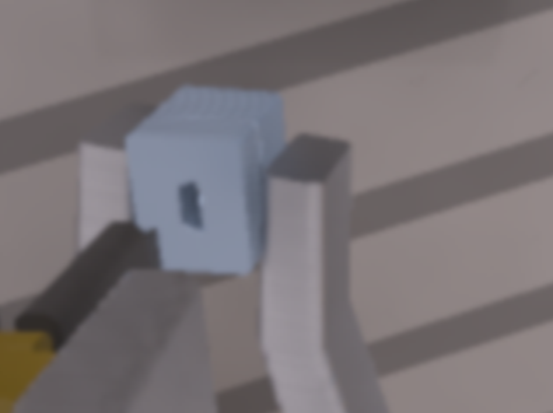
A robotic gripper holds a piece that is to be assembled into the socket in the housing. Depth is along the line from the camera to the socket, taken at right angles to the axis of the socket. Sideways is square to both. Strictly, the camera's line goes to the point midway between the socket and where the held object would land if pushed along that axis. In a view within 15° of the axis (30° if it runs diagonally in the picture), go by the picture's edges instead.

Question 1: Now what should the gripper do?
It's lined up and straight, so slide it straight in.
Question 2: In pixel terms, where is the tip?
(152, 250)
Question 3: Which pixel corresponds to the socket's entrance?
(189, 206)
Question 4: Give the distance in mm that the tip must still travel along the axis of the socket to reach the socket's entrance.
15.4 mm
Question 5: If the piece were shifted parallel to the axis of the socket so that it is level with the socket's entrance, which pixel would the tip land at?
(189, 206)
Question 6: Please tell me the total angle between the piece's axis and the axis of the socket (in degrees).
0
